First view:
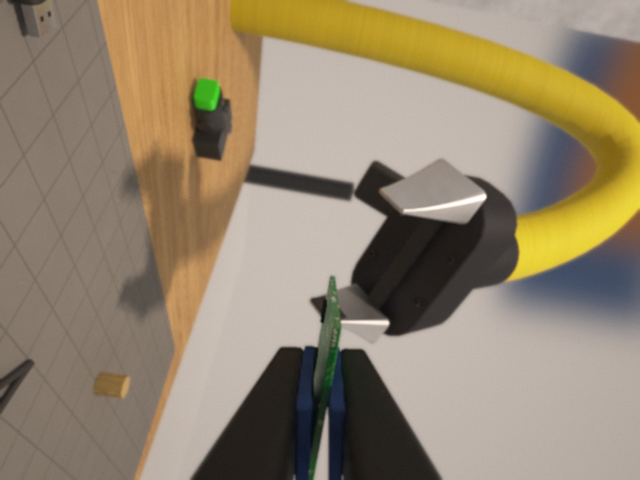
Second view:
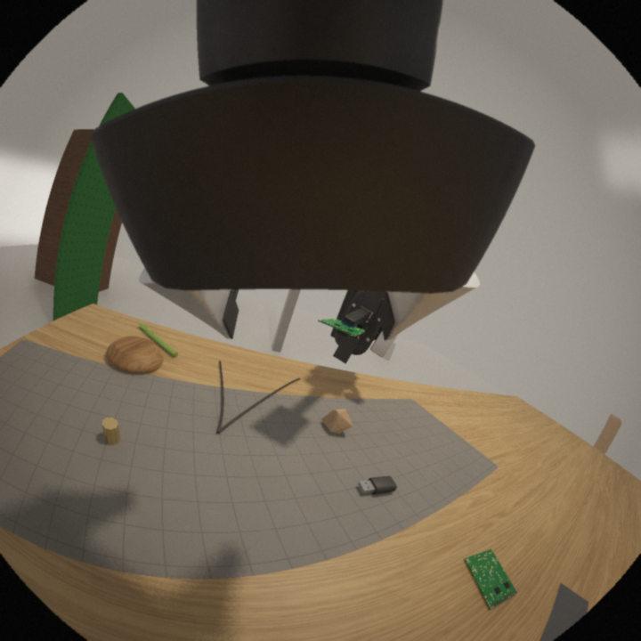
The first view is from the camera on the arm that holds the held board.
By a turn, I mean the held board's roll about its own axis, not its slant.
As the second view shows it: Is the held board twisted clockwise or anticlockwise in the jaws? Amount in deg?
Anticlockwise, 8 degrees
